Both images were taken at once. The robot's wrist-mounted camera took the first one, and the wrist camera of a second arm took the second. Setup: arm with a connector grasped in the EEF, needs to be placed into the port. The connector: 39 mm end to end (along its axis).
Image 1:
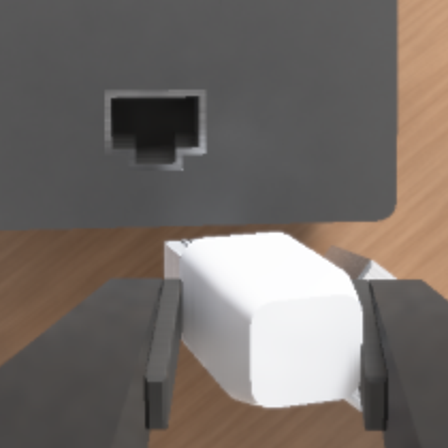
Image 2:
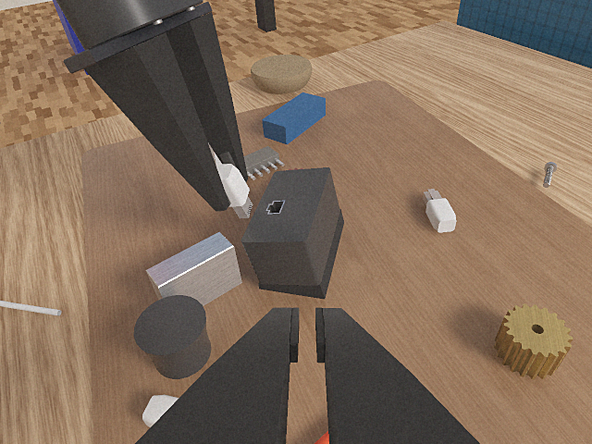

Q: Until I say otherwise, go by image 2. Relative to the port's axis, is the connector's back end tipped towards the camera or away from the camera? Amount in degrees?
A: towards, 11.5°
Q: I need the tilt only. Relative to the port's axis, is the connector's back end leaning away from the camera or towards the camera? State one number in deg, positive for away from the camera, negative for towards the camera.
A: -11.5
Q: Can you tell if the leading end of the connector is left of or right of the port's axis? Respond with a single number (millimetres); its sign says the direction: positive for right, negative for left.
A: -19.9
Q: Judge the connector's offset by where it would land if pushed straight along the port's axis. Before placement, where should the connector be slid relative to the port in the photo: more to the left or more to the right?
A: It should be slid more to the right.
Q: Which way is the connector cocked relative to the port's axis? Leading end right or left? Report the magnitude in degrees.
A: right, 6.0°
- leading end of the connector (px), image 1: (204, 261)
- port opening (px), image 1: (155, 122)
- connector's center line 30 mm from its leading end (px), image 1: (278, 325)
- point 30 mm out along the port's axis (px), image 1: (160, 162)
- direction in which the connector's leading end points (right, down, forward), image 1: [-0.31, -0.07, 0.95]
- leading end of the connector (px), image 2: (246, 211)
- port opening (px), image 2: (276, 207)
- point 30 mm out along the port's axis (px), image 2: (263, 169)
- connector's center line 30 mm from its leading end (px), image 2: (228, 182)
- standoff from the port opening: 2.4 mm
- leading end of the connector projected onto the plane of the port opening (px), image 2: (247, 214)
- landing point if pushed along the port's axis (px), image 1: (203, 257)
